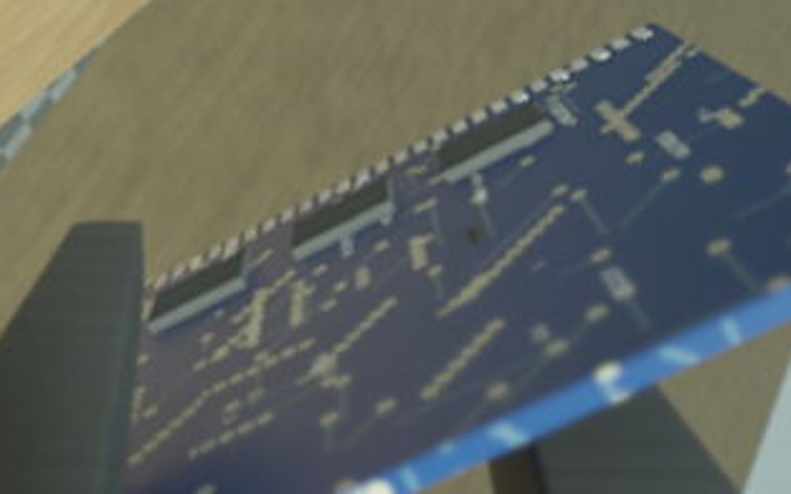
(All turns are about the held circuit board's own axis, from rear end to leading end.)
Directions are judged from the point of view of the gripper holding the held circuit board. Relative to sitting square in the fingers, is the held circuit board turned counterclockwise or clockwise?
Counterclockwise
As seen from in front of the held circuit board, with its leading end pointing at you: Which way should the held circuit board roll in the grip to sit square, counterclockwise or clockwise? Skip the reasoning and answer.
Counterclockwise
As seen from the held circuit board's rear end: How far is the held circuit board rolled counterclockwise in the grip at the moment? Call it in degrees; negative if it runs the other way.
30
